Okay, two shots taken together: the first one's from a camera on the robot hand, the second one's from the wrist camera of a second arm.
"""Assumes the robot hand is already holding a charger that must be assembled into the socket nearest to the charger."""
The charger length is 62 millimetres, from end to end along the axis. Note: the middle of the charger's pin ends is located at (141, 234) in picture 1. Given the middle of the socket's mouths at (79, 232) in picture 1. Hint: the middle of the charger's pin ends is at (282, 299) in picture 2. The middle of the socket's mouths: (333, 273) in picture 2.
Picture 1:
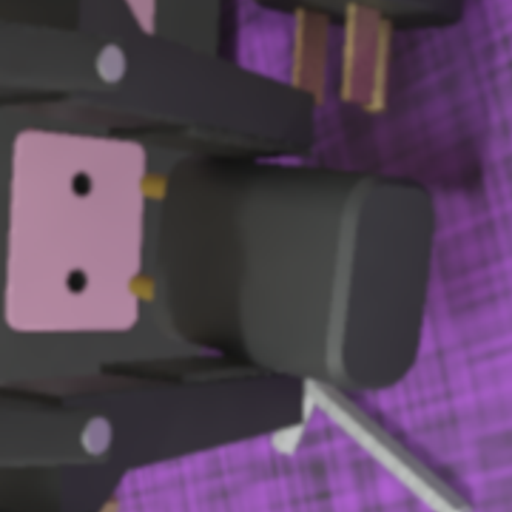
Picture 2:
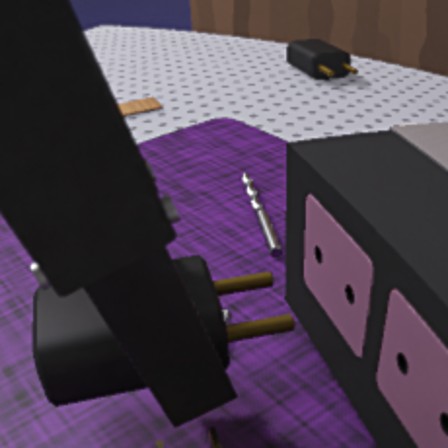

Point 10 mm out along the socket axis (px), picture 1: (108, 234)
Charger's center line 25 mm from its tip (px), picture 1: (227, 252)
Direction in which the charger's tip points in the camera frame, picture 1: [-0.66, -0.10, 0.74]
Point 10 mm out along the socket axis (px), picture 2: (298, 281)
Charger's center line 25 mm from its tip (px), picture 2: (186, 316)
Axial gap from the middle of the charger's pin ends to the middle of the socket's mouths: 14.5 mm
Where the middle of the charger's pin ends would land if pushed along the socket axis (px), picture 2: (333, 288)
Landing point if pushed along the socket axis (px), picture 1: (97, 232)

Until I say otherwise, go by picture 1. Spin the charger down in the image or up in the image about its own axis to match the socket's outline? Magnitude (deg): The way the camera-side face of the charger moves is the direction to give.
0 deg

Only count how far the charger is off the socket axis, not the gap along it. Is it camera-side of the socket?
No.

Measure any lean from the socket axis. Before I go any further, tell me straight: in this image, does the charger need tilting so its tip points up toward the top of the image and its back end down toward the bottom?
No

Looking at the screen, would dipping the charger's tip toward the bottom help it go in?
Yes
